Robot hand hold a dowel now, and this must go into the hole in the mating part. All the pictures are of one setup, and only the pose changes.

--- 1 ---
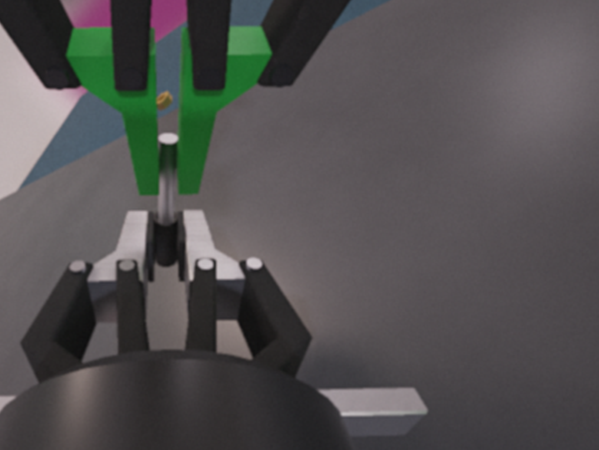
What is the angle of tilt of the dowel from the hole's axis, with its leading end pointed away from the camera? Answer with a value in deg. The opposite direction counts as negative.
+4.3

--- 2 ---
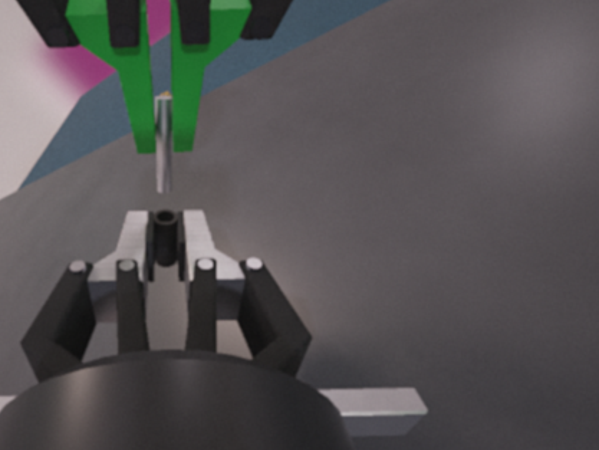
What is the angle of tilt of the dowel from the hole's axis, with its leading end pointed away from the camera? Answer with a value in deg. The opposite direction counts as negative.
-7.7

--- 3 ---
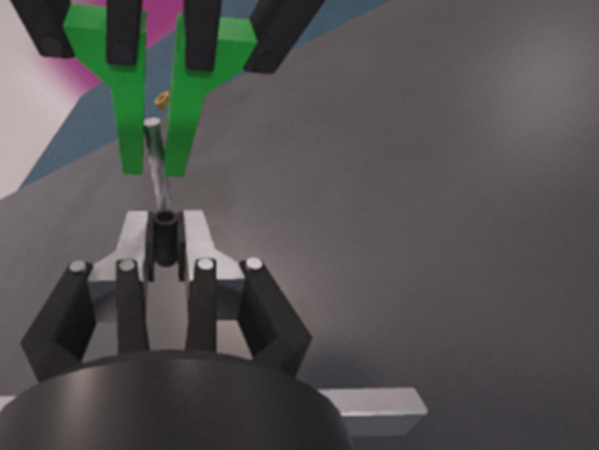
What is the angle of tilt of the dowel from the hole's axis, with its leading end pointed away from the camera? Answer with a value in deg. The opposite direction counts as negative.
+0.1

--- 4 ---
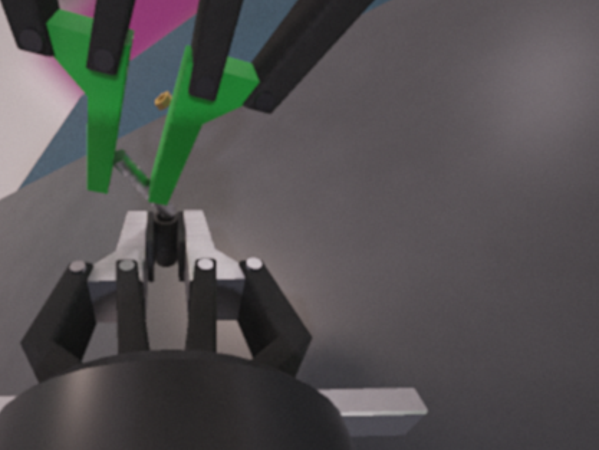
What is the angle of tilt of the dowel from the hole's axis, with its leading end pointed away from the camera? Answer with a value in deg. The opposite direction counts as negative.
+17.3

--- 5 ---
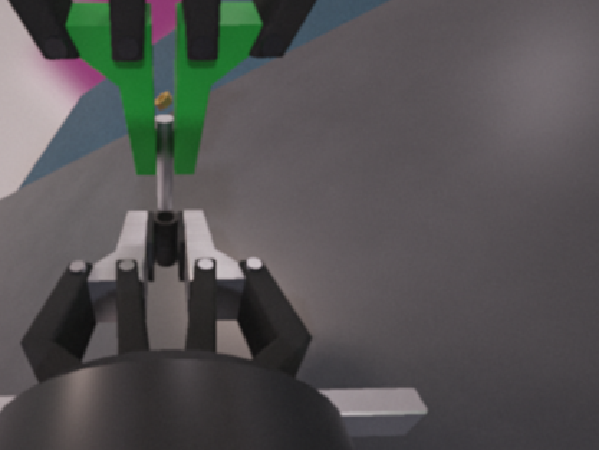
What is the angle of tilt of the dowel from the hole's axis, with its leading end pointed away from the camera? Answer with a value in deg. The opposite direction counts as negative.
0.0
